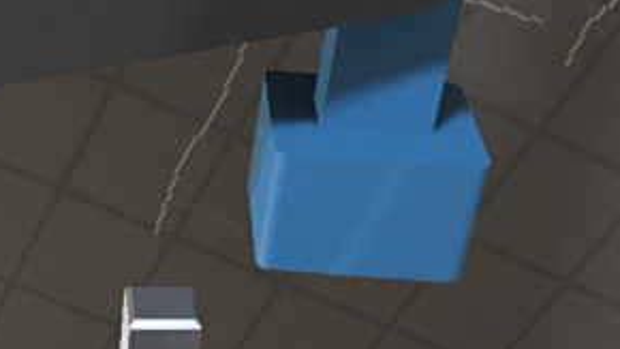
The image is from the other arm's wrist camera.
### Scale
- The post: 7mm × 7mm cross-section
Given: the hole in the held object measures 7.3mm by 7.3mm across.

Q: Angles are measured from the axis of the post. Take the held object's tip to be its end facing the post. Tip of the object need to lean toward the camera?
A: No
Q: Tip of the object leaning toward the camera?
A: Yes
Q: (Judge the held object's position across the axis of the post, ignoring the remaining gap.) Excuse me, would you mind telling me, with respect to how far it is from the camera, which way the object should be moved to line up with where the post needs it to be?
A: Nearer the camera
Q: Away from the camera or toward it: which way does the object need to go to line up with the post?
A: toward
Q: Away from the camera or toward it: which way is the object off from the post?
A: away
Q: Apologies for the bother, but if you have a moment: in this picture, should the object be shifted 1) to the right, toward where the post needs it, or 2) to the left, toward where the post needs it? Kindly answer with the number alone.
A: 2
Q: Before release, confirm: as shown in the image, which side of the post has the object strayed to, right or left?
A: Right
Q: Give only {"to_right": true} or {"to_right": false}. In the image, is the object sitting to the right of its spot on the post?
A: {"to_right": true}
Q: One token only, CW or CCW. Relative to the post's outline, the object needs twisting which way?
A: CCW
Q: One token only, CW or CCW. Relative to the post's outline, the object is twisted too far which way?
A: CW
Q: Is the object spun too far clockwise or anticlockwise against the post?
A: clockwise
